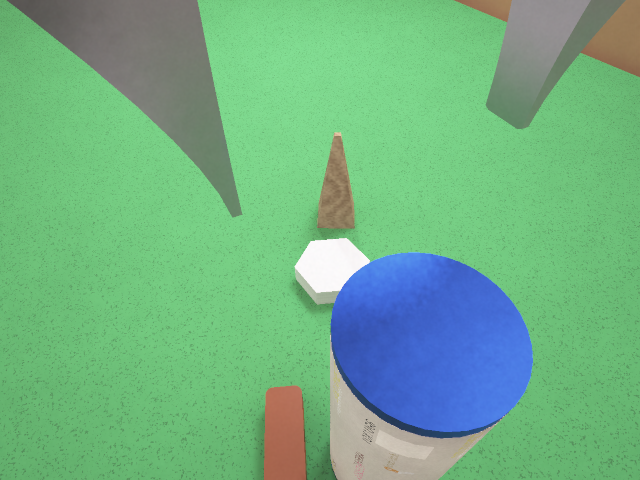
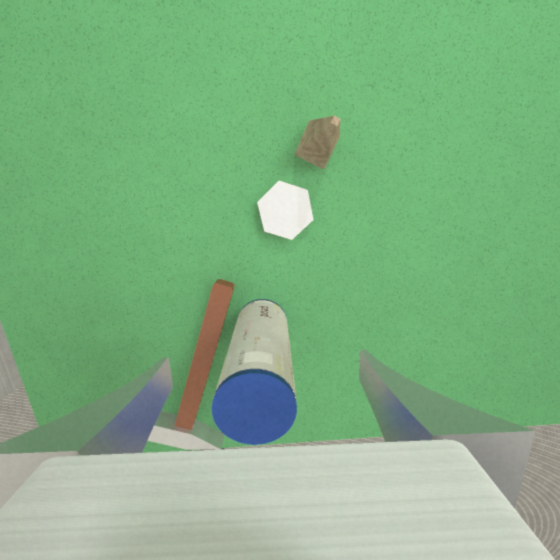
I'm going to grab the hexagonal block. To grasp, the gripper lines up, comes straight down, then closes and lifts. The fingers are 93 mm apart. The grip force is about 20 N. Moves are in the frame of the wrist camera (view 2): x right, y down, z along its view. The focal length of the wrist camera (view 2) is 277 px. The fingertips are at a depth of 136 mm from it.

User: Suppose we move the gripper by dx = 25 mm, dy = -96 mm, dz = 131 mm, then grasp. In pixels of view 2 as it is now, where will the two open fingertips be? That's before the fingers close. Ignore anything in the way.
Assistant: (250, 226) and (346, 223)

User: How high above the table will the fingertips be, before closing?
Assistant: 7 mm

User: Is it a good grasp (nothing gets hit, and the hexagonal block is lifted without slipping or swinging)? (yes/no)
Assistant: yes

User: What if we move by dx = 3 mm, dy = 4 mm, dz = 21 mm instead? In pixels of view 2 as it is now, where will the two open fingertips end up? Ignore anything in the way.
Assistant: (191, 366) and (354, 359)

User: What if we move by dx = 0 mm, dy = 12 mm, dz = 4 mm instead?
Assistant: (173, 393) and (357, 386)

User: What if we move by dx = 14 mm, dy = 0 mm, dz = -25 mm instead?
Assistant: (179, 392) and (411, 383)

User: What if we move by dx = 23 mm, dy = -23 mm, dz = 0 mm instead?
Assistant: (217, 324) and (405, 317)

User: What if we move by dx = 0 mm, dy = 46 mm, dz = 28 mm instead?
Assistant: (189, 433) and (346, 426)

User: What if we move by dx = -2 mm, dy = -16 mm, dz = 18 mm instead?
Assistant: (179, 331) and (345, 325)

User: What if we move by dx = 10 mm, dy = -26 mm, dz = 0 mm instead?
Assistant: (190, 318) and (378, 312)

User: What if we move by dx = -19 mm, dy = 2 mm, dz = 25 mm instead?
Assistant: (155, 361) and (314, 355)
